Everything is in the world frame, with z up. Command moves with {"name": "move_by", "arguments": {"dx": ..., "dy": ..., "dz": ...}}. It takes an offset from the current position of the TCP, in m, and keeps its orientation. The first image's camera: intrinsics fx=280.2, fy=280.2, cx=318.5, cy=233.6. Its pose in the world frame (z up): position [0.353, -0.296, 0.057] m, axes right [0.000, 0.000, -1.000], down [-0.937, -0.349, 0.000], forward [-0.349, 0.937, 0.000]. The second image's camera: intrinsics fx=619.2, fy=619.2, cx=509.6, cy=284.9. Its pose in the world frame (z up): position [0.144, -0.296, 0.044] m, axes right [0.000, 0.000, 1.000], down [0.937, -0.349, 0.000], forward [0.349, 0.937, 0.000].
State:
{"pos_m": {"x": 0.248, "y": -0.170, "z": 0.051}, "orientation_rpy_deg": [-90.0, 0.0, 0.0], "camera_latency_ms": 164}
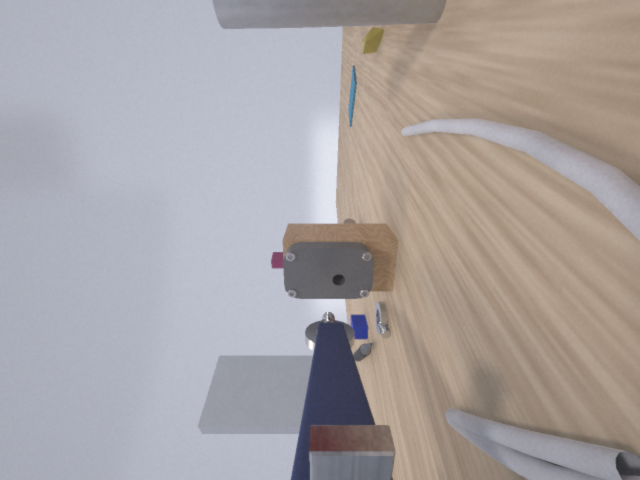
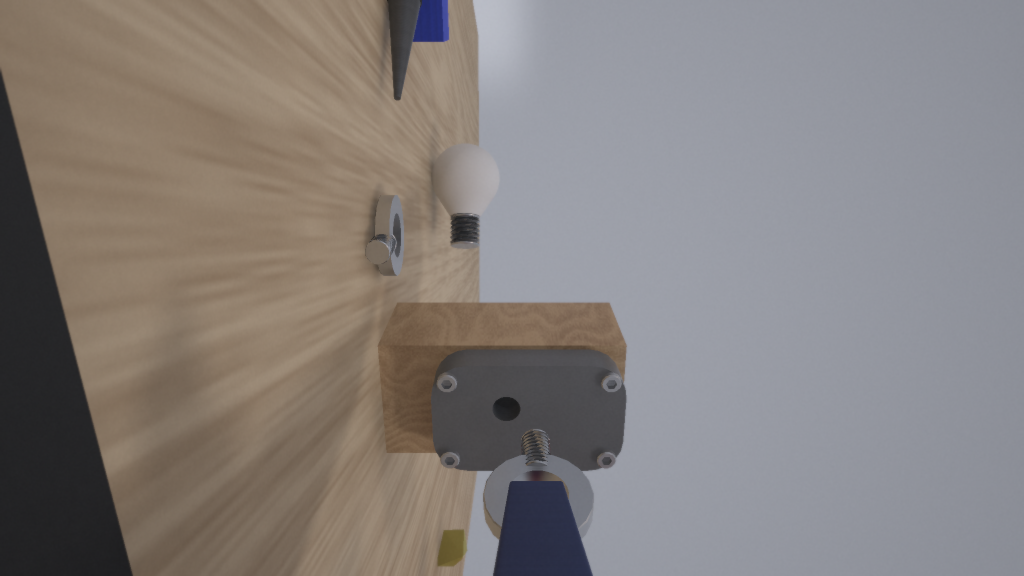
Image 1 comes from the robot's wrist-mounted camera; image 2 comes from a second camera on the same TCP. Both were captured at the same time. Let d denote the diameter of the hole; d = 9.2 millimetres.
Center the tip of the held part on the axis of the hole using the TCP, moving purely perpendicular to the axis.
{"name": "move_by", "arguments": {"dx": 0.009, "dy": 0.000, "dz": -0.008}}
